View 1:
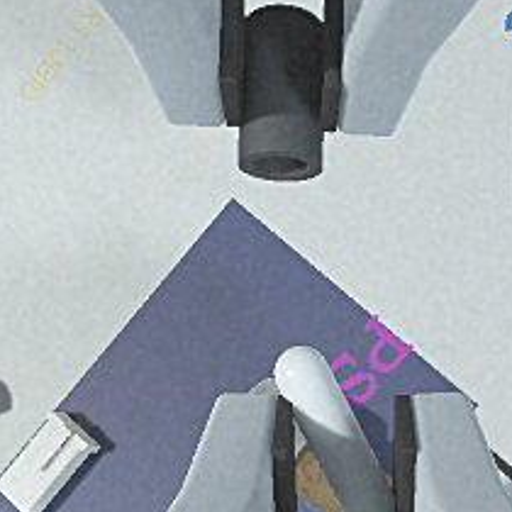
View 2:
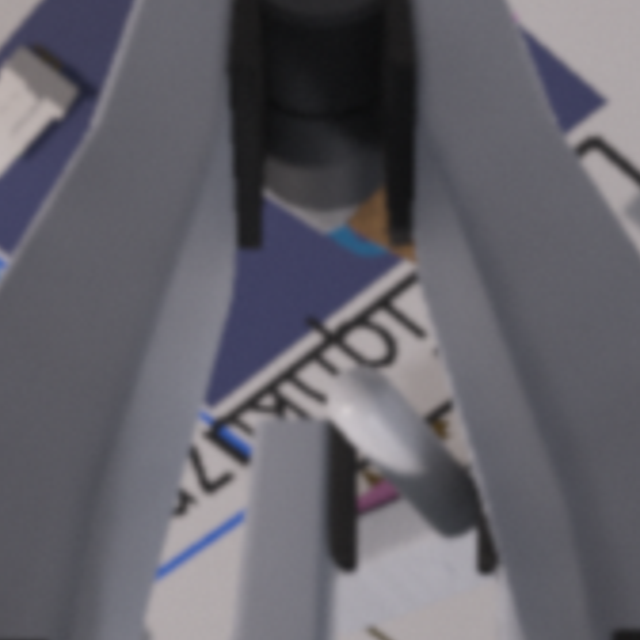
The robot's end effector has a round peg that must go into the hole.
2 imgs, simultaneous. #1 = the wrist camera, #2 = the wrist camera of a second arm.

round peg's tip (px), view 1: (289, 349)
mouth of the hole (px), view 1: (280, 167)
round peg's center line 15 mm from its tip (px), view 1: (333, 434)
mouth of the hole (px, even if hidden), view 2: (324, 174)
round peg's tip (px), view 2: (345, 381)
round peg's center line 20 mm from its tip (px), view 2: (420, 467)
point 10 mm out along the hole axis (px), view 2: (325, 244)
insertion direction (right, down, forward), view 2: [-0.01, -0.84, -0.54]
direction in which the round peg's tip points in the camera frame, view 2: [-0.49, -0.67, -0.56]
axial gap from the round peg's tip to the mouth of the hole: 29.7 mm
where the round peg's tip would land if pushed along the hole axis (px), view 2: (344, 184)
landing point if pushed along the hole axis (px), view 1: (294, 163)
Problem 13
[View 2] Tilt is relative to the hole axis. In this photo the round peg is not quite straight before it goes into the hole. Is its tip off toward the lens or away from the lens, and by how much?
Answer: Toward the lens, 7°
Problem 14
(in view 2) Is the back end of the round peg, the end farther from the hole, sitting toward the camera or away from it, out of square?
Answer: Away from it
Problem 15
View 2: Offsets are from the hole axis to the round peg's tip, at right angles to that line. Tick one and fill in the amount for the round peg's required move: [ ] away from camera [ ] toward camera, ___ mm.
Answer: Away from camera, 2.0 mm
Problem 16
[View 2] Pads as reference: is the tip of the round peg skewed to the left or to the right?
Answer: left
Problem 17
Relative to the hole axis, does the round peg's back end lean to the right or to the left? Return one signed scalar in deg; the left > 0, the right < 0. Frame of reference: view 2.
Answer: -29
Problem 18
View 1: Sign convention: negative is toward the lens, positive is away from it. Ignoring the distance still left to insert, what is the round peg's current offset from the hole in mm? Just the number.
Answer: -2.0
